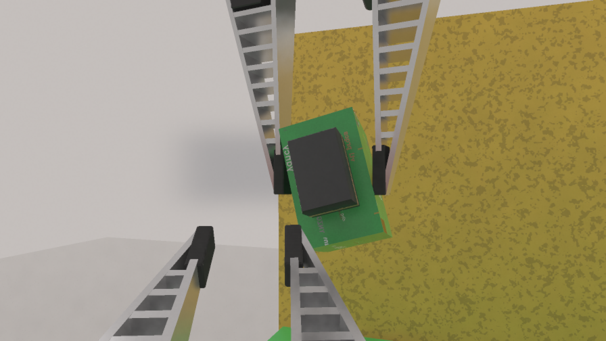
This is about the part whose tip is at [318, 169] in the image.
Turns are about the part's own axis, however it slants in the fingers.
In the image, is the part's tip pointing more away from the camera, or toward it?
Toward
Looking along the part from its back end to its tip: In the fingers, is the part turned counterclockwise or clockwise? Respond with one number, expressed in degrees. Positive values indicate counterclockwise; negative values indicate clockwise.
-16
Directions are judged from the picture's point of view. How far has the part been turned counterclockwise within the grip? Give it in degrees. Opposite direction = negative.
+16
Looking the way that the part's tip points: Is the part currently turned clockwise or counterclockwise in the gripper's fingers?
Clockwise
